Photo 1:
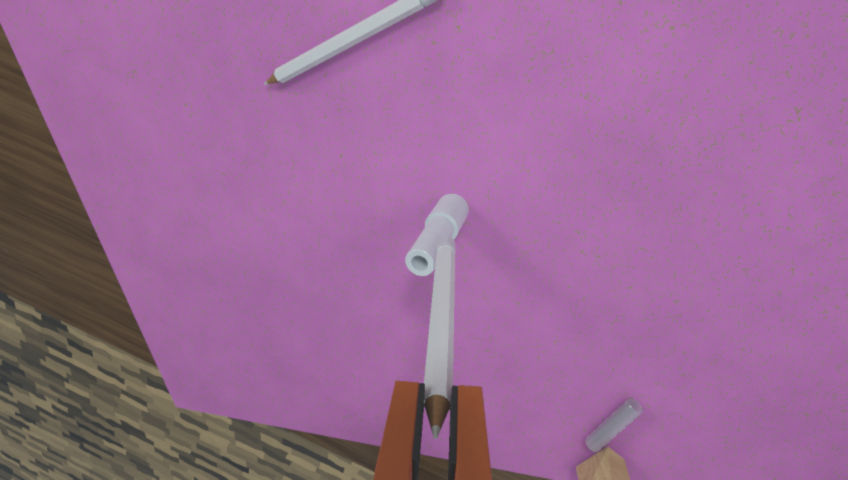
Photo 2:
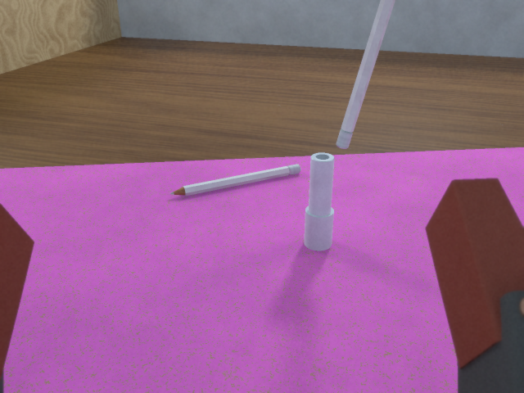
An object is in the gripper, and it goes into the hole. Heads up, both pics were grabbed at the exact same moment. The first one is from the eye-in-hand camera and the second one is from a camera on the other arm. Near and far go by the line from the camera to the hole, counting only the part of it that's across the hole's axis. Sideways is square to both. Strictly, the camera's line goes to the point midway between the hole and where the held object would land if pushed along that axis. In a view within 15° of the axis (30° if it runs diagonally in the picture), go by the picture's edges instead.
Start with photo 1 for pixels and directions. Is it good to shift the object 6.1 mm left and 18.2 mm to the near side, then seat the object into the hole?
No. That move goes the wrong way. Swing the object's rear end 10 degrees left and 11 degrees to the far side, pivoting on its leading end. Move the object 6.1 mm left and 18.2 mm to the far side. Then push it straight in.
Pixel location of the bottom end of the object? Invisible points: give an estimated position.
(446, 243)
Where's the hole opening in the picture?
(419, 263)
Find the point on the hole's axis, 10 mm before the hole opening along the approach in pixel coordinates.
(412, 274)
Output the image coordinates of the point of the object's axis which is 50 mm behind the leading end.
(443, 299)
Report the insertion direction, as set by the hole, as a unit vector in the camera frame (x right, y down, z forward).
[0.30, -0.47, 0.83]
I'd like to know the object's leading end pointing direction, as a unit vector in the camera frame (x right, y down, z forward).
[0.06, -0.41, 0.91]
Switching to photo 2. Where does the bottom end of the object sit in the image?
(341, 147)
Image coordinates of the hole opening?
(322, 156)
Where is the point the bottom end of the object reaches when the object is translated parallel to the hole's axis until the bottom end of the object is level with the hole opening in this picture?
(341, 148)
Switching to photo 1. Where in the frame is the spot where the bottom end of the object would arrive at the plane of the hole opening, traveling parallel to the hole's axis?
(447, 242)
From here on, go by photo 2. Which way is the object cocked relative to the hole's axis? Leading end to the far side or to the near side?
near side
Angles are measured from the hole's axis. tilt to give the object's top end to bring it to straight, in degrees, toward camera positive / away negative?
+7°
